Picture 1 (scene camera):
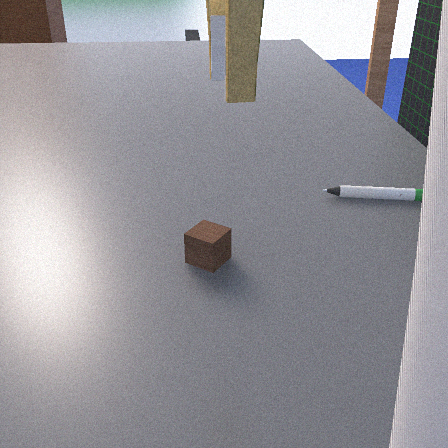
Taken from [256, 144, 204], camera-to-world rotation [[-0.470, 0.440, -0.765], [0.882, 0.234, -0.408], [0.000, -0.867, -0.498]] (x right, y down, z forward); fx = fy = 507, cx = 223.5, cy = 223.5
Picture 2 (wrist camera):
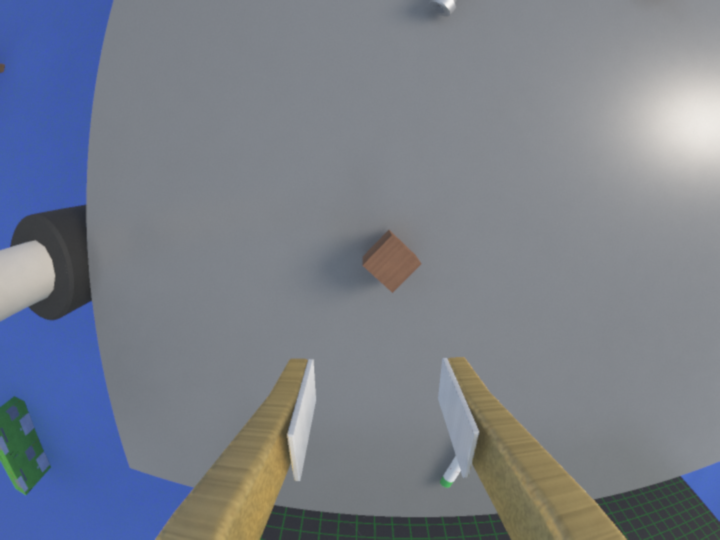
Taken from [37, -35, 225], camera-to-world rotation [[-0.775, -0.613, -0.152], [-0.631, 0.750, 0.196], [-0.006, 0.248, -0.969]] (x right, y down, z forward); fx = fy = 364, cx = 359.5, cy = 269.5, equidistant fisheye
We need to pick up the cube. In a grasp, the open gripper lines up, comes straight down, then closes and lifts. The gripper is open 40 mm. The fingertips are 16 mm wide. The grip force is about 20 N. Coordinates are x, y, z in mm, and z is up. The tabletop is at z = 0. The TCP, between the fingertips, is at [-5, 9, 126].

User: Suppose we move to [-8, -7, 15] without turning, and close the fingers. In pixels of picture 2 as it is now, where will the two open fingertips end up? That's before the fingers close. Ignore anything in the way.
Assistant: [357, 264] and [424, 264]

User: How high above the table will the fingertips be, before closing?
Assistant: 15 mm

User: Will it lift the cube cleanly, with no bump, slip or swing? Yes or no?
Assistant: Yes
